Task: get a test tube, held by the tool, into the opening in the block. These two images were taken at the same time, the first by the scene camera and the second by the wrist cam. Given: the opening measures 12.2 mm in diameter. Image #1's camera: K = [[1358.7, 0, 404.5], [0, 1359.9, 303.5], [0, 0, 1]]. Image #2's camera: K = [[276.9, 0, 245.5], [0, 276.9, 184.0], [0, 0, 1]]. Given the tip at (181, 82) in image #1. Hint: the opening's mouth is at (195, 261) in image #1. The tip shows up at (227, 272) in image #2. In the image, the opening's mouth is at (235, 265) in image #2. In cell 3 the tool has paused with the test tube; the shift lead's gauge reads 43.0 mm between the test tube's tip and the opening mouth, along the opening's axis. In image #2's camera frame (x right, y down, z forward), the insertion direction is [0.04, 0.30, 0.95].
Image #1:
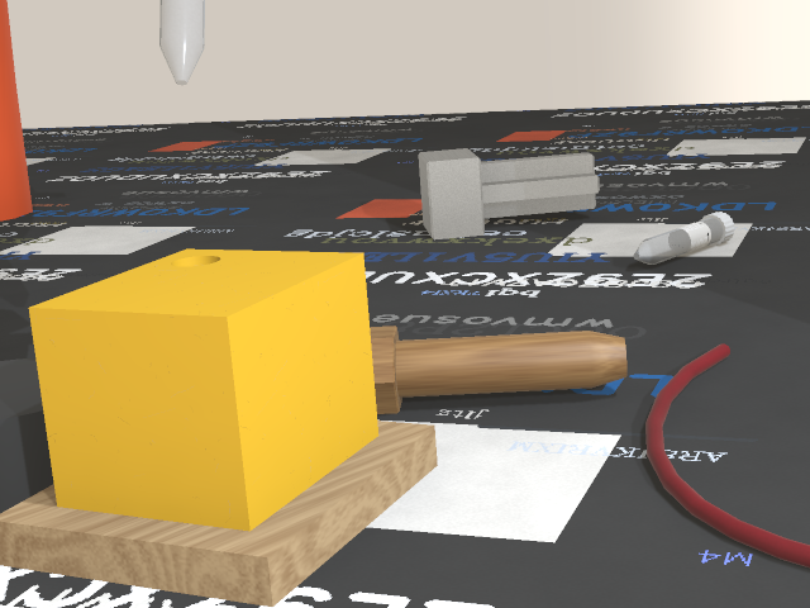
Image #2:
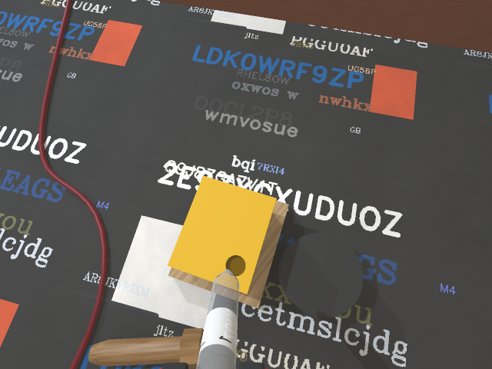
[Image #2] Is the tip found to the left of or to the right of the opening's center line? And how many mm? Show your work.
Tip at (227, 272), opening at (235, 265)
Gap along the axis ≈ 43.0 mm
Pushed straight in, it lands at (234, 271)
Its miss has a component of 0.8 px left
Scale that way ≈ 1.66 px/mm
Offset = 0.8 / 1.66 = 0.5 mm
So: 0.5 mm left
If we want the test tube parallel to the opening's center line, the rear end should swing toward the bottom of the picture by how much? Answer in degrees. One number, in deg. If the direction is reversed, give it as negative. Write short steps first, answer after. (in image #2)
Tip at (227, 272)
30 mm back along its center line: (222, 318)
If it were straight, that would be at (219, 272)
The difference has a component of 47.0 px toward the bottom of the picture
At about 3.1 px/mm, that's 47.0 / 3.1 = 15.2 mm
Its rear end leans asin(15.2 / 30) = 30° that way, so its tip points toward the top of the picture
So: -30
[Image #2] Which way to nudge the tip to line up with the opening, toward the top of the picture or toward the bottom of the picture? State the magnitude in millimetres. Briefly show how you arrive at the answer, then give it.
Tip at (227, 272), opening at (235, 265)
Gap along the axis ≈ 43.0 mm
Pushed straight in, it lands at (234, 271)
Its miss has a component of 6.0 px toward the bottom of the picture
Scale that way ≈ 1.74 px/mm
Offset = 6.0 / 1.74 = 3.4 mm
So: 3.4 mm up
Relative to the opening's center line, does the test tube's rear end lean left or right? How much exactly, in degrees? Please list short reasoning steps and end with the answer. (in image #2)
Tip at (227, 272)
30 mm back along its center line: (222, 318)
If it were straight, that would be at (219, 272)
The difference has a component of 2.7 px right
At about 2.87 px/mm, that's 2.7 / 2.87 = 0.9 mm
Its rear end leans asin(0.9 / 30) = 2° that way, so its tip points left
So: 2° right
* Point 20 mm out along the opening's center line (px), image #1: (186, 180)
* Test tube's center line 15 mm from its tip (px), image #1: (182, 26)
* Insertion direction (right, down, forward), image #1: [0.07, 0.97, 0.24]
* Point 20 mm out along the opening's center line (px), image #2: (232, 265)
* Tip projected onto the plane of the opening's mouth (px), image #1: (201, 258)
